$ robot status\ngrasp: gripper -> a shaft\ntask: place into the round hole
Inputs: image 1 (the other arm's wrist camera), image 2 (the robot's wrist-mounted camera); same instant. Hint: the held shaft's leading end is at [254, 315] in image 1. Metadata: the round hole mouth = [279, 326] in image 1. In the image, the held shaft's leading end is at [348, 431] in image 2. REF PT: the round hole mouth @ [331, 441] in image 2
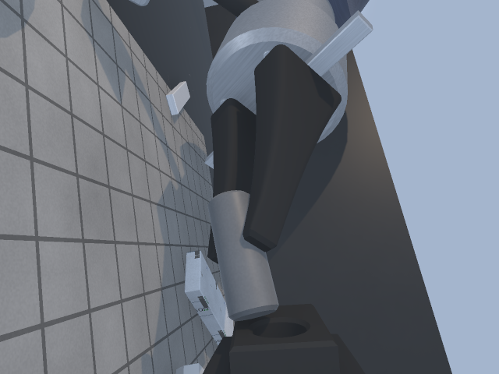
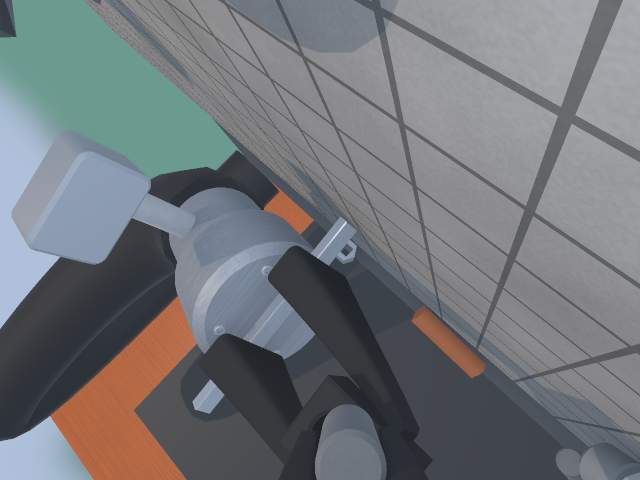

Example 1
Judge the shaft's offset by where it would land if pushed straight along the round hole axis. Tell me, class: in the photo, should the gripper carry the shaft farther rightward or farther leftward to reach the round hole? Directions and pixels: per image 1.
It should carry it farther rightward.

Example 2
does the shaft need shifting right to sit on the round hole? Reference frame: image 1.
yes

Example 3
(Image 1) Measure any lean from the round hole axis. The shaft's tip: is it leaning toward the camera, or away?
toward

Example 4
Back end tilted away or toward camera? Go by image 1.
away

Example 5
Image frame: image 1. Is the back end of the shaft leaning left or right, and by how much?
Left, 10°

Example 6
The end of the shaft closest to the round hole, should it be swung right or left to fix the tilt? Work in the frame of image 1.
It should be swung left.

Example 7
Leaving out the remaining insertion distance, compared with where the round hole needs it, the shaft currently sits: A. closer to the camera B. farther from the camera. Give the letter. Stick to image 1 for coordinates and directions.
B

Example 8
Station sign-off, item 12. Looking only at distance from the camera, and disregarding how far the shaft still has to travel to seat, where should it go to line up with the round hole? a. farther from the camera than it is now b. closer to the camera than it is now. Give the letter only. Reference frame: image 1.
b
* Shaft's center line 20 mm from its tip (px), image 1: [240, 252]
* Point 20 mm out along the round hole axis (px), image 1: [274, 257]
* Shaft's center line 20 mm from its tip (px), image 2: [349, 447]
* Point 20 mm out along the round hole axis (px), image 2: [301, 447]
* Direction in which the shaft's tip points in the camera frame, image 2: [0.05, 0.20, 0.98]
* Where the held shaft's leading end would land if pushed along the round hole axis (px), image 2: [351, 430]
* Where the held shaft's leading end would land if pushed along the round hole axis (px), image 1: [255, 325]

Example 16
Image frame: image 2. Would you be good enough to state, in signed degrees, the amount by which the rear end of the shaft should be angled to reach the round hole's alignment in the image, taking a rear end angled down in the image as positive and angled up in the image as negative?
-11°
